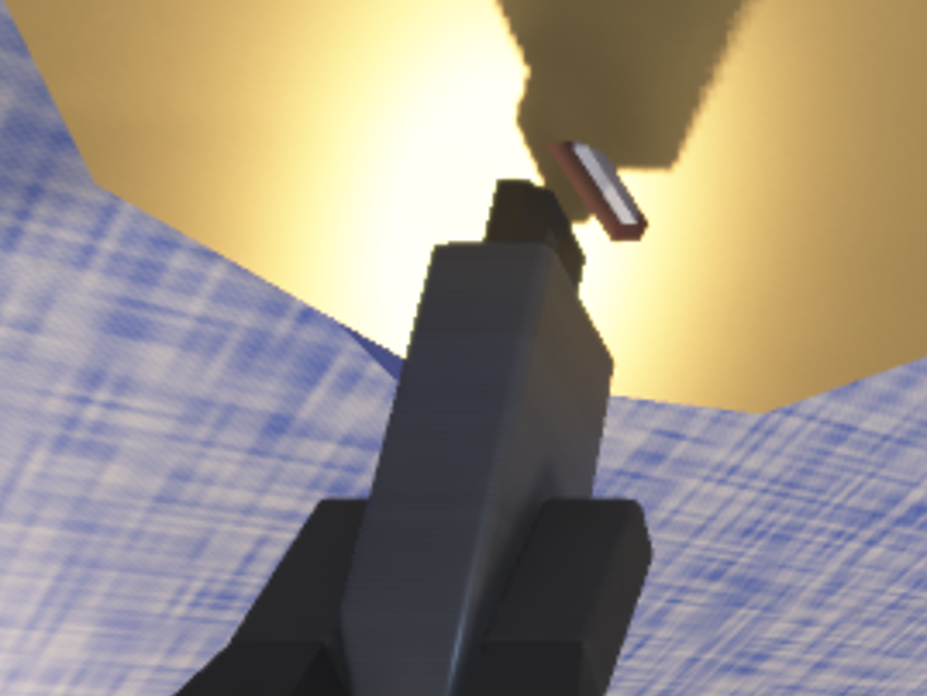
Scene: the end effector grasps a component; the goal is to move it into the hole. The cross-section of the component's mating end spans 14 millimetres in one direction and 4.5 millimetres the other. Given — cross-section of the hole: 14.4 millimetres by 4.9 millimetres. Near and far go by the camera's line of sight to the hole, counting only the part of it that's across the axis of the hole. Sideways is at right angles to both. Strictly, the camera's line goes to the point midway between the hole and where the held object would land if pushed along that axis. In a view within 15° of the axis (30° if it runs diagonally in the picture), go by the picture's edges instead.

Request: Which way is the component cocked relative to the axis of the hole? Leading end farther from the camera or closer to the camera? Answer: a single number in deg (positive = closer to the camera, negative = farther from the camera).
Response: +2.2

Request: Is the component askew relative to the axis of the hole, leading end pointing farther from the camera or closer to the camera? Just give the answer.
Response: Closer

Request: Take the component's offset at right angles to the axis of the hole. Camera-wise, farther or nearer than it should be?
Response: Farther

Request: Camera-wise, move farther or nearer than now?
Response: Nearer

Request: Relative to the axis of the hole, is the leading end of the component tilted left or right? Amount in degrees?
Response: Left, 1.2°

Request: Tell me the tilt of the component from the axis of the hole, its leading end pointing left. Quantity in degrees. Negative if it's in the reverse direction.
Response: +1.2

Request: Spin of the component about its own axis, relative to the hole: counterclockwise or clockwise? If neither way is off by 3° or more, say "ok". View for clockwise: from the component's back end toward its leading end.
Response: Clockwise

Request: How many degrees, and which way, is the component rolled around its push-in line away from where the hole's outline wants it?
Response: 8.2° clockwise.
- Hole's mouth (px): (604, 193)
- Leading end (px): (547, 223)
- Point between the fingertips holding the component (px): (489, 527)
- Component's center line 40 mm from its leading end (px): (463, 622)
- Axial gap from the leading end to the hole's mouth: 3 mm
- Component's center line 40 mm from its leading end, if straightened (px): (453, 613)
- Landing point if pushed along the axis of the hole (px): (552, 200)
